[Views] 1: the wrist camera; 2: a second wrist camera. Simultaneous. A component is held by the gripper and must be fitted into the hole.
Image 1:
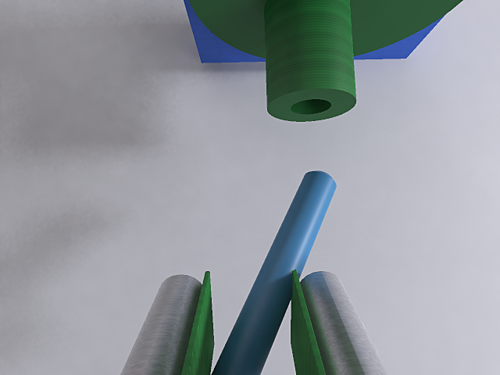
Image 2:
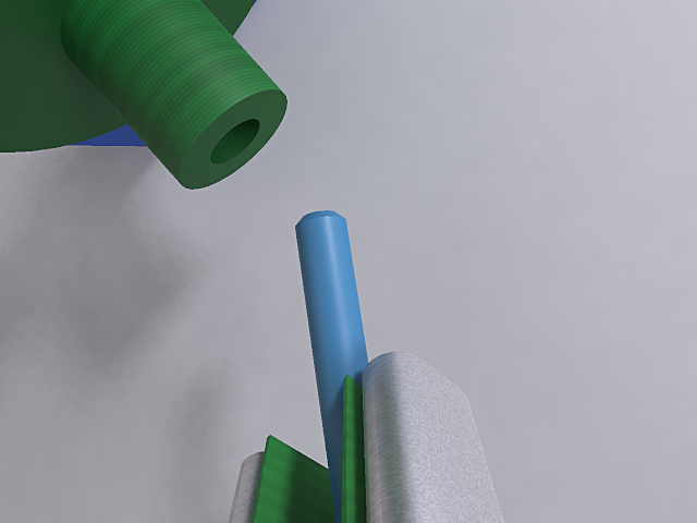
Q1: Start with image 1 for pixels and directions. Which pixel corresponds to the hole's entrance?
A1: (310, 107)

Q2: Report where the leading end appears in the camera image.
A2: (321, 177)

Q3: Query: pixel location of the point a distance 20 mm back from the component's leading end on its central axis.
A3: (293, 243)

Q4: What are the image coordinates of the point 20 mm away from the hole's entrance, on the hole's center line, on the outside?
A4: (314, 181)

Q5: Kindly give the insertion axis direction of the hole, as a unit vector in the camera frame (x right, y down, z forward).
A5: [-0.02, -0.99, 0.13]

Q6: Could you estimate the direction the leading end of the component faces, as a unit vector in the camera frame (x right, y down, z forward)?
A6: [0.43, -0.79, 0.43]

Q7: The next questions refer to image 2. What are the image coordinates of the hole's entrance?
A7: (235, 142)

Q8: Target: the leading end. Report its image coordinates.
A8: (319, 215)

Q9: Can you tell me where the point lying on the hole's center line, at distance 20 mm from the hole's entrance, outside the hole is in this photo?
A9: (313, 229)

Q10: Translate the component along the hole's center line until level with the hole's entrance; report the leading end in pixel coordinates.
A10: (245, 133)

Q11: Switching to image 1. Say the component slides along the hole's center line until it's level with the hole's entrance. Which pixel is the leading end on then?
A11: (318, 108)

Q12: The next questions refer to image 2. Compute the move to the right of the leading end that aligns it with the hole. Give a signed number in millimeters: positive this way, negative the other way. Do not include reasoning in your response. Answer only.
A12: -2.3

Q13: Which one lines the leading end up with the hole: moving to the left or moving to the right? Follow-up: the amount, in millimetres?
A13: 2.3 mm left

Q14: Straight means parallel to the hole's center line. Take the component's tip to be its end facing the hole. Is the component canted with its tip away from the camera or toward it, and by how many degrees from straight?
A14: Tip away from the camera, 10°

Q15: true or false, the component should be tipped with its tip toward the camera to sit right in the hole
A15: true

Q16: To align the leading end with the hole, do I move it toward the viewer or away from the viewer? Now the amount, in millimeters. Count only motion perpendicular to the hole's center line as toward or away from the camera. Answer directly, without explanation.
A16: 0.1 mm away

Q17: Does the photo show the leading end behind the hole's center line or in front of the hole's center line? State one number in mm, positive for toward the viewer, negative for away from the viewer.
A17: 0.1

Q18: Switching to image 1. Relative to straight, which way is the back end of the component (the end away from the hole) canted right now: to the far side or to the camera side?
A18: Camera side

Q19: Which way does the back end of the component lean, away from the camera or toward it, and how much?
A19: Toward the camera, 26 degrees.
